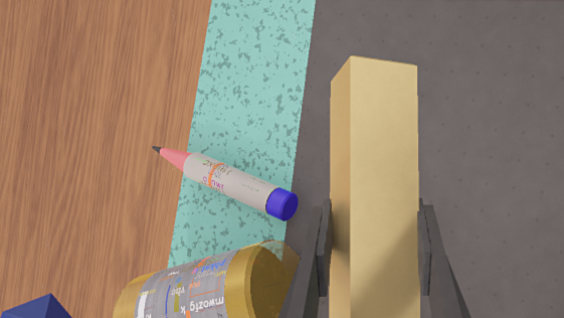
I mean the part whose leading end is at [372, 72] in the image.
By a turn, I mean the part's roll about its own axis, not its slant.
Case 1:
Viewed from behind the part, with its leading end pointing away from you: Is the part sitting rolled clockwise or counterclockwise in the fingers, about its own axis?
Clockwise
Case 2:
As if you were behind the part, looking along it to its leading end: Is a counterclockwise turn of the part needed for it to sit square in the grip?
Yes
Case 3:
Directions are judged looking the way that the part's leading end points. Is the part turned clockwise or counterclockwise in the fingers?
Clockwise
